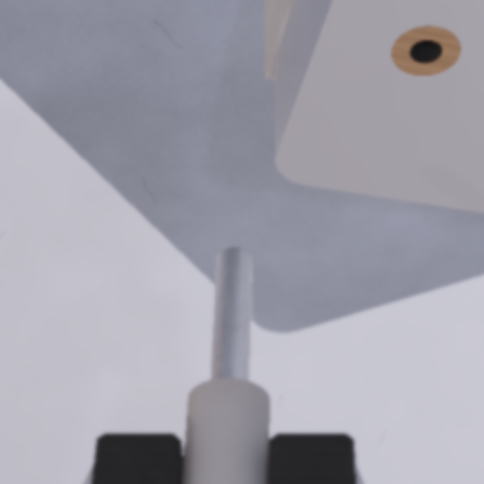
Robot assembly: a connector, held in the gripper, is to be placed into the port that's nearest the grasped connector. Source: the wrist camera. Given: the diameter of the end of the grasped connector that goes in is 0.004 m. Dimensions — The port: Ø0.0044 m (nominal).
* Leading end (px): (234, 254)
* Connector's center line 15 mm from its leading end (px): (230, 373)
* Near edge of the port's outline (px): (426, 39)

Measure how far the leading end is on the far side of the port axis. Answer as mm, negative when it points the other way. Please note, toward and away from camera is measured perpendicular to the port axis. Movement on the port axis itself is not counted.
-2.8

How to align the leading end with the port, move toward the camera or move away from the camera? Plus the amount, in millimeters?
Away, 2.8 mm
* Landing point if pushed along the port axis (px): (241, 45)
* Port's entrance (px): (426, 51)
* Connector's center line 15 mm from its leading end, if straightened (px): (230, 374)
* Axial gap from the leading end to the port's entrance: 33.7 mm

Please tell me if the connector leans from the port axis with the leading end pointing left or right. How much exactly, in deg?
0°

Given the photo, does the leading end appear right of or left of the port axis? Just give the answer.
Left
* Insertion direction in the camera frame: [0.00, -0.72, 0.69]
